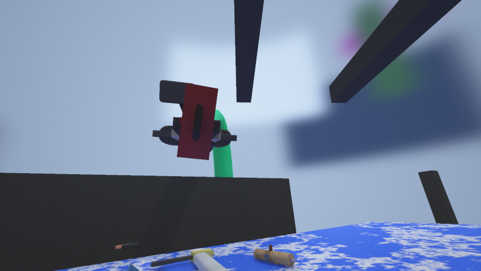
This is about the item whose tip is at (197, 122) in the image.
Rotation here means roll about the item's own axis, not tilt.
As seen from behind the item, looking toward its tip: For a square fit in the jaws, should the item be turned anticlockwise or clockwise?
Clockwise
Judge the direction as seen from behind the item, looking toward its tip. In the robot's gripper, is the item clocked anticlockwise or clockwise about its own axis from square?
Anticlockwise
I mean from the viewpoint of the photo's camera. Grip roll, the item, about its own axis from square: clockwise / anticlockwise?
Clockwise
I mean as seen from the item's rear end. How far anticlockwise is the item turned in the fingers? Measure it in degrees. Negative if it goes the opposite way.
4
